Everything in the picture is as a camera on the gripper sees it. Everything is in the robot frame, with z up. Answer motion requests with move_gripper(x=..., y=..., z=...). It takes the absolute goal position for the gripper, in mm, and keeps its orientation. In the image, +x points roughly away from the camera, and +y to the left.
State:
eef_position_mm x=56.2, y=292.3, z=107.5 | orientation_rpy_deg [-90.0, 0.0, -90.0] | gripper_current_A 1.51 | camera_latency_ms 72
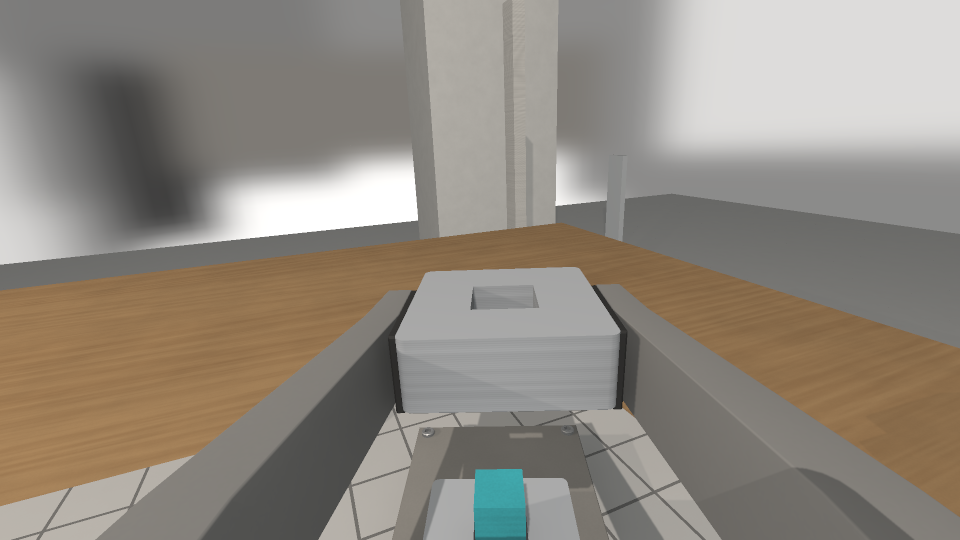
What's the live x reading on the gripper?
56.2 mm

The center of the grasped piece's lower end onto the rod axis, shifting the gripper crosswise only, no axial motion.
move_gripper(x=51.5, y=295.4, z=107.5)

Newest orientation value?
[-90.0, 0.0, -90.0]

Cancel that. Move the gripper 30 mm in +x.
move_gripper(x=86.2, y=292.3, z=107.5)
